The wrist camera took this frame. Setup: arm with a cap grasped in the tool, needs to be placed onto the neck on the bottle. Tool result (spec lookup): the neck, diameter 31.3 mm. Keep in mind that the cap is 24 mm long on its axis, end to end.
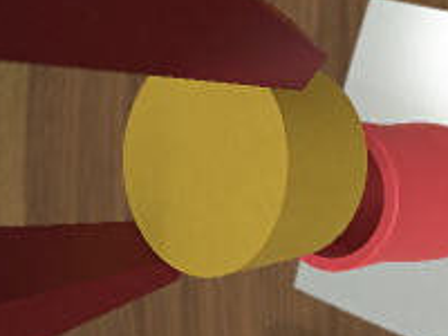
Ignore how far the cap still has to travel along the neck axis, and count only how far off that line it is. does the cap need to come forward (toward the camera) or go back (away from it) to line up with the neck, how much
forward, 2 mm
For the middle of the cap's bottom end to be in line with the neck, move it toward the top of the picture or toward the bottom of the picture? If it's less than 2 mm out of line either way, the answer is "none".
down
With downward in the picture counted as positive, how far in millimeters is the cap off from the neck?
-6 mm
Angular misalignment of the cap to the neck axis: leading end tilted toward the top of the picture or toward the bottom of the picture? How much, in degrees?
up, 2°
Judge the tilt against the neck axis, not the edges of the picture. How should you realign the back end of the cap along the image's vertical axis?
Tilt it up
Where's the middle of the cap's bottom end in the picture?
(283,160)
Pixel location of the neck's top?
(328,194)
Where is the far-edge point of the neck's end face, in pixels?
(269,192)
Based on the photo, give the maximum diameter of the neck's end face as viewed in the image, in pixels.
149 px
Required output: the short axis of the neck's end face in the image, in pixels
124 px
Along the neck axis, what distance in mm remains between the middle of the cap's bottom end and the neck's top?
13 mm
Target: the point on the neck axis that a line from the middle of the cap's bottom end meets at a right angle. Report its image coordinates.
(291,195)
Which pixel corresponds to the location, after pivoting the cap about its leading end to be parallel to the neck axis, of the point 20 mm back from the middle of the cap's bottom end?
(210,156)
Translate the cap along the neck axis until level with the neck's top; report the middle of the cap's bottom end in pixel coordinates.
(321,162)
